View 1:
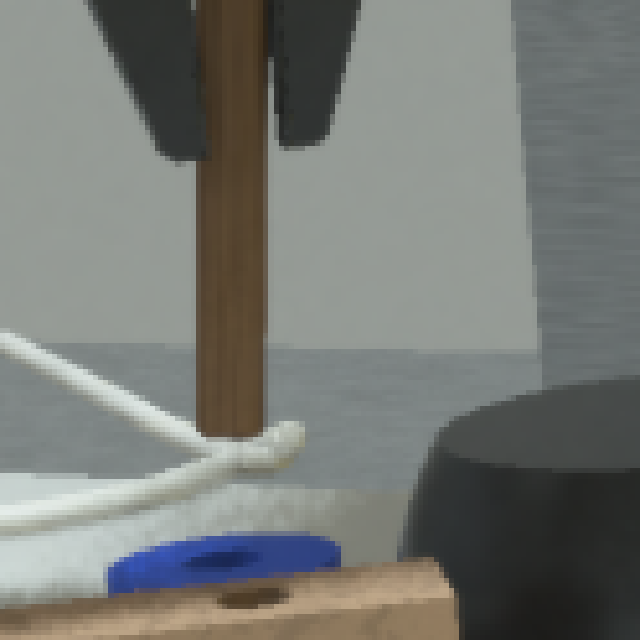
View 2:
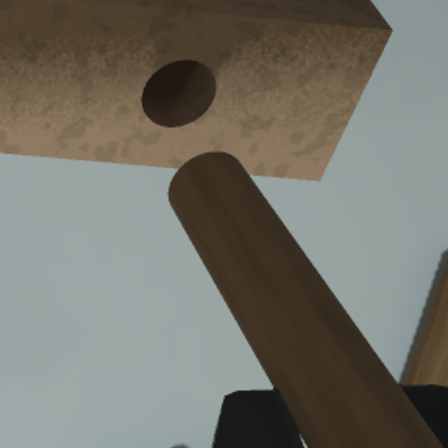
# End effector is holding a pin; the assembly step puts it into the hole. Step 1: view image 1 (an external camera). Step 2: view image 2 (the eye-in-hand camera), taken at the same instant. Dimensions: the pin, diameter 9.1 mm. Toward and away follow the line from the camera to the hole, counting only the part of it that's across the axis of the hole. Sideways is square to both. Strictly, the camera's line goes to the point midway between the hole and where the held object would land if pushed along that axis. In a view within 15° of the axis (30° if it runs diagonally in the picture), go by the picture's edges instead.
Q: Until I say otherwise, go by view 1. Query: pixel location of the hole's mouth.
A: (254, 598)
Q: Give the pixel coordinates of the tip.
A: (231, 436)
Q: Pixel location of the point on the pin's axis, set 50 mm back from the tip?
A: (231, 35)
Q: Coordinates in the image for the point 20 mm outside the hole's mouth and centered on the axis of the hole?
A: (238, 444)
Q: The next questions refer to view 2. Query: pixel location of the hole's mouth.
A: (178, 94)
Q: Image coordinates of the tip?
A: (203, 181)
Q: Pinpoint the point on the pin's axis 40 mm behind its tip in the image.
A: (348, 411)
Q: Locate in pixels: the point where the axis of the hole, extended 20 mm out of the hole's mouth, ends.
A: (208, 177)
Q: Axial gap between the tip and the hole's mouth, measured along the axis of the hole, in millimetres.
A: 21.1 mm
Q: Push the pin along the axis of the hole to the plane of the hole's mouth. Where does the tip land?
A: (172, 94)
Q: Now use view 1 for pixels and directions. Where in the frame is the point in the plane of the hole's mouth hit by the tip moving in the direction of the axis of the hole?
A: (247, 599)
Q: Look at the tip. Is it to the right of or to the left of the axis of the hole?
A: left
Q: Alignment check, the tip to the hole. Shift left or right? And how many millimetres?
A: right, 0.9 mm
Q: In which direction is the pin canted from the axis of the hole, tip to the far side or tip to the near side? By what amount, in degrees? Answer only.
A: near side, 4 degrees
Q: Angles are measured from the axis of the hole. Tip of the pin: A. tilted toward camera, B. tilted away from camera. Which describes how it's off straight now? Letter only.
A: A
